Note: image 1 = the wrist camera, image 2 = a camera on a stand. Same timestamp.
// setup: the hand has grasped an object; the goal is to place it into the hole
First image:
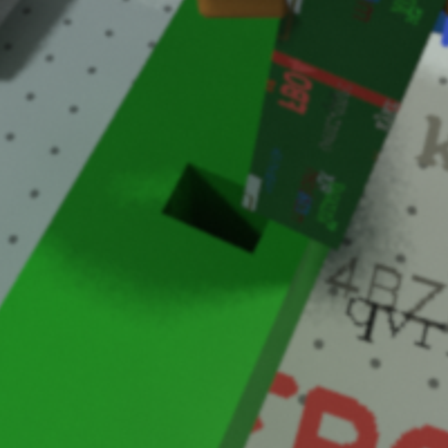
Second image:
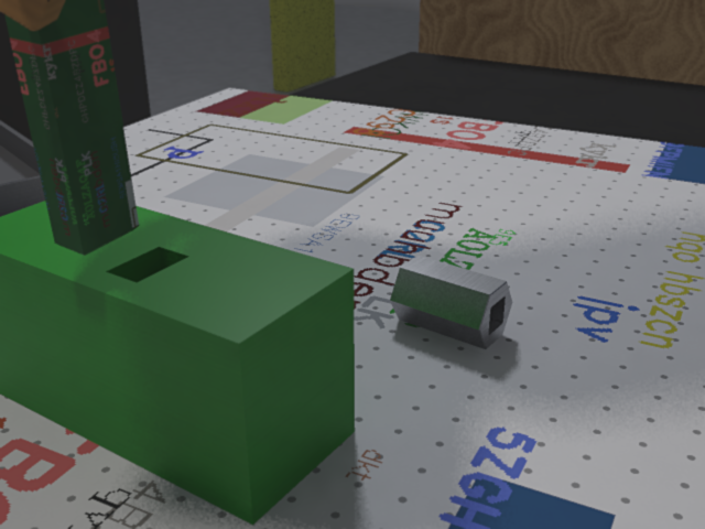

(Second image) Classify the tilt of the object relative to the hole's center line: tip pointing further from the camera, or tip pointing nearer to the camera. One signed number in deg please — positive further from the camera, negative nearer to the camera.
4
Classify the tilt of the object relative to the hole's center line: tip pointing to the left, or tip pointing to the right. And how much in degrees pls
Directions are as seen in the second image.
Right, 2°
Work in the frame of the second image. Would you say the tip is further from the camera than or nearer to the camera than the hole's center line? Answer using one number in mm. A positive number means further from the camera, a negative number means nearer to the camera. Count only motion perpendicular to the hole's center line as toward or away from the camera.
-9.2
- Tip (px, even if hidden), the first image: x=300, y=206
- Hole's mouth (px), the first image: x=219, y=206
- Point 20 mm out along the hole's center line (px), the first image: x=217, y=153
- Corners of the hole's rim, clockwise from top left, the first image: x=188, y=161, x=278, y=200, x=253, y=254, x=160, y=213
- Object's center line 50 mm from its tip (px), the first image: x=357, y=24
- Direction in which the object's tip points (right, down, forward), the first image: [0.00, 0.57, 0.82]
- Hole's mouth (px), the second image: x=148, y=263
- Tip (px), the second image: x=98, y=238
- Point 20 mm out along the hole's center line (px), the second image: x=138, y=185
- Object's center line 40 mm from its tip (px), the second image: x=64, y=59
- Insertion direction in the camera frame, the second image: [0.01, 0.90, 0.43]
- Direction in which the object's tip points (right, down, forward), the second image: [0.01, 0.86, 0.50]
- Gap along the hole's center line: 12.0 mm
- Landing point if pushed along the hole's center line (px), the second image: x=105, y=286
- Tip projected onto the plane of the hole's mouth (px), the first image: x=296, y=235
